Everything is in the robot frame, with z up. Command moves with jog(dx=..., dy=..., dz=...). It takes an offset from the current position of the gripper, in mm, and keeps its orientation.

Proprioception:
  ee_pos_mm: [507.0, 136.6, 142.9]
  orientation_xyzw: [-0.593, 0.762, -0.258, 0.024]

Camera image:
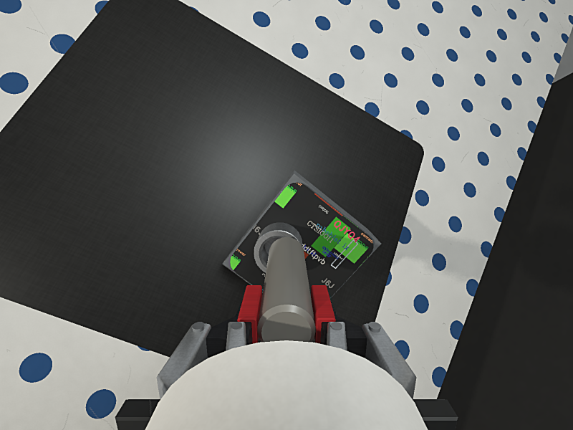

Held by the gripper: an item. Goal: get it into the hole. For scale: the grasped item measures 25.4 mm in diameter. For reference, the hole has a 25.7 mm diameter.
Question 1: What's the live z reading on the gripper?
142.9 mm
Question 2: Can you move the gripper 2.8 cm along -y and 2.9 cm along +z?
jog(dx=0.0, dy=-28.0, dz=29.0)
